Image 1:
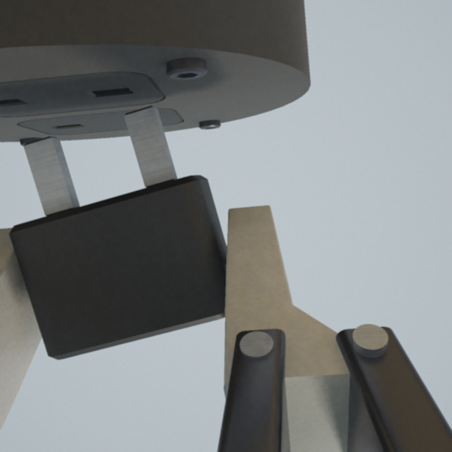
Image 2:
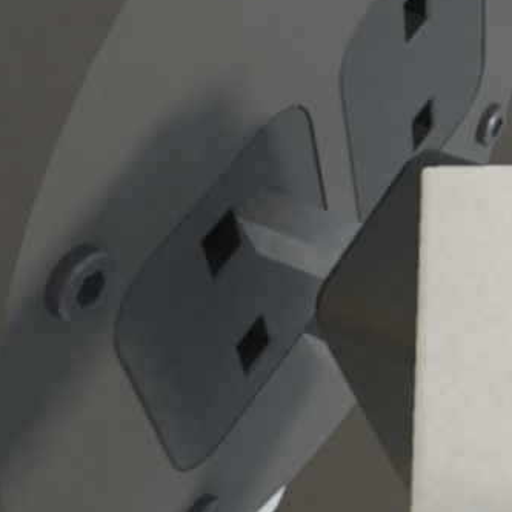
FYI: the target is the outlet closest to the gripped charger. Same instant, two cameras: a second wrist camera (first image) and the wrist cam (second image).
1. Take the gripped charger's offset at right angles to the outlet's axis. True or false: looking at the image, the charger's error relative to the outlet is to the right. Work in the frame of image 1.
True
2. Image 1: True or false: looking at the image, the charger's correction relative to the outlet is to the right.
False
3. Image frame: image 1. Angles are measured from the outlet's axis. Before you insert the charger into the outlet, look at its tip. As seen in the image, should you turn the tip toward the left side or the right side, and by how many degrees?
The right side, 10 degrees
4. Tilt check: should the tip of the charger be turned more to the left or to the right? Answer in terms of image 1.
right
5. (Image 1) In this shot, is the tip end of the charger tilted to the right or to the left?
It's tilted to the left.
